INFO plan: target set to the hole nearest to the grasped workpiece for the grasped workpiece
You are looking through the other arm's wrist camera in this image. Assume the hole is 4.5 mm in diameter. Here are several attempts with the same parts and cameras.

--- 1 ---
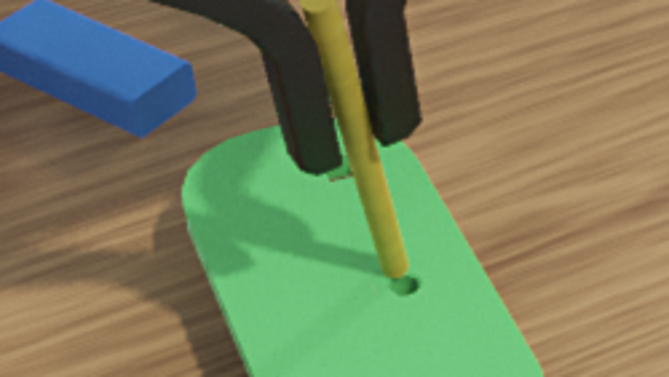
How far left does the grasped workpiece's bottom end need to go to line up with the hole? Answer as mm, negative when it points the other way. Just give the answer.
-1

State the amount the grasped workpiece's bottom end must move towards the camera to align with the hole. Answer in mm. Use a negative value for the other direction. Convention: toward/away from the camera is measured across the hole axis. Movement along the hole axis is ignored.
3

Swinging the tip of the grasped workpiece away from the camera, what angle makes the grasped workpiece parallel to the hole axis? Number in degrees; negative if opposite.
-14

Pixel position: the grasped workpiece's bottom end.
(395, 266)

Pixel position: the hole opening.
(403, 283)

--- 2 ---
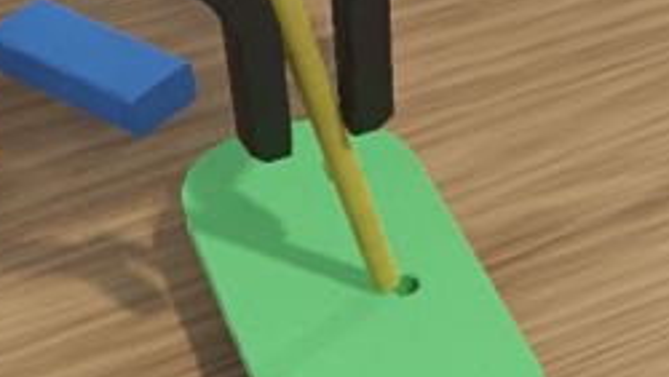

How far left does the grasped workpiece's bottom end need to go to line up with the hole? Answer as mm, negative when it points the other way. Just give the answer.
-3

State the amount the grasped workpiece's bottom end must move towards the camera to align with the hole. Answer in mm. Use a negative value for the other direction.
-1

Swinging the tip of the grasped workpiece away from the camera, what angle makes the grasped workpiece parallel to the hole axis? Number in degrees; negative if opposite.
-5

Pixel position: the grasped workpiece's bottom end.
(385, 280)

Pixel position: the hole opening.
(403, 283)
